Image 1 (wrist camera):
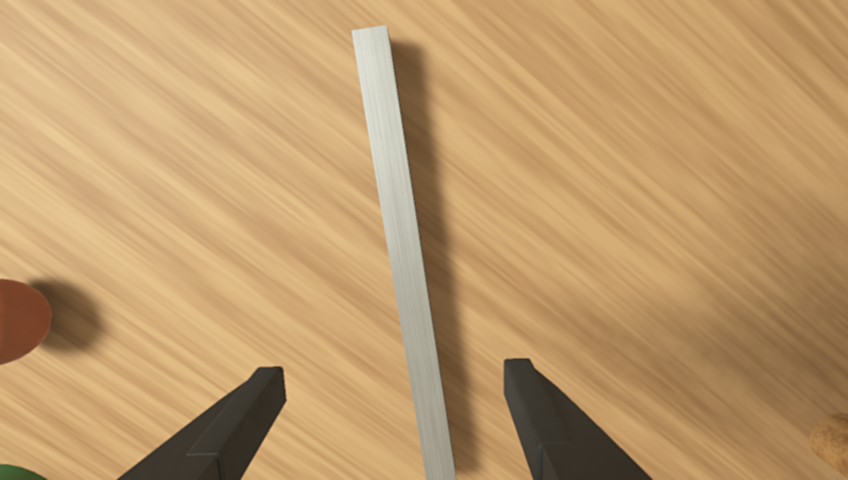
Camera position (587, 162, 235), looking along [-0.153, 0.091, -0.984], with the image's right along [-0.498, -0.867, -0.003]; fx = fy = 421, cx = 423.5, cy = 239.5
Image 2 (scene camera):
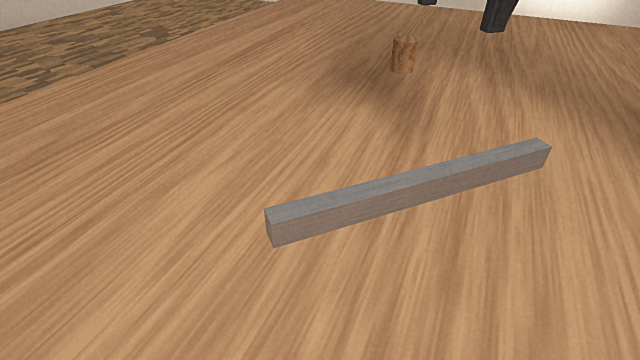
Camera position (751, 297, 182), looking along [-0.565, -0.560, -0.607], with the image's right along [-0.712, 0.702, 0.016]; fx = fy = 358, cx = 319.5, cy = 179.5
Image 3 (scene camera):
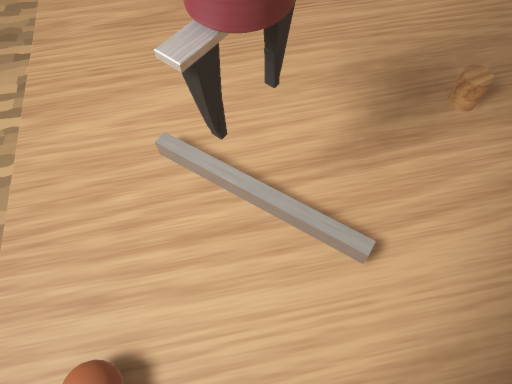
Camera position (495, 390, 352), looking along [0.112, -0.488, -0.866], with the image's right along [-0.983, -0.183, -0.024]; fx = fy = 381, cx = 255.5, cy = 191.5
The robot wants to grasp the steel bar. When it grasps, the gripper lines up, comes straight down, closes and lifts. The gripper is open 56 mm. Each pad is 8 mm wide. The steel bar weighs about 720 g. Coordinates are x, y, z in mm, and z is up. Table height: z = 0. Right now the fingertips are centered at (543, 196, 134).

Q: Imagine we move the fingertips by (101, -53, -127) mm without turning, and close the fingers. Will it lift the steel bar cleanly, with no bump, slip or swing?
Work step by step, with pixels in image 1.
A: Open fingertips: (345, 48) and (456, 43)
Their height above the table: 8 mm
Way in: clear.
The fingers overlap it by 15 mm from their tips.
Width at the pads: 17 mm
Once gripped, the pads press on it head-on.
Weight: about 720 g
Center of mass: (410, 276), 120 mm horizontally from the middle of where it's gripped
That's more twist than the pads can resist.
Answer: No

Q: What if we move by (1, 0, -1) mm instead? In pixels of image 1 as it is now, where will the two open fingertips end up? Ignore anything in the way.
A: (286, 379) and (501, 372)

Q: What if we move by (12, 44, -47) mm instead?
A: (210, 349) and (360, 344)

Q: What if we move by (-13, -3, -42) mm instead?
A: (349, 349) and (505, 344)

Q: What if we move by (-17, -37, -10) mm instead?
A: (440, 352) and (641, 345)

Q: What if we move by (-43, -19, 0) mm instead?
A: (432, 478) and (640, 471)

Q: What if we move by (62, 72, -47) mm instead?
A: (67, 271) and (221, 266)

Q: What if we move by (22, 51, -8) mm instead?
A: (99, 389) and (298, 383)
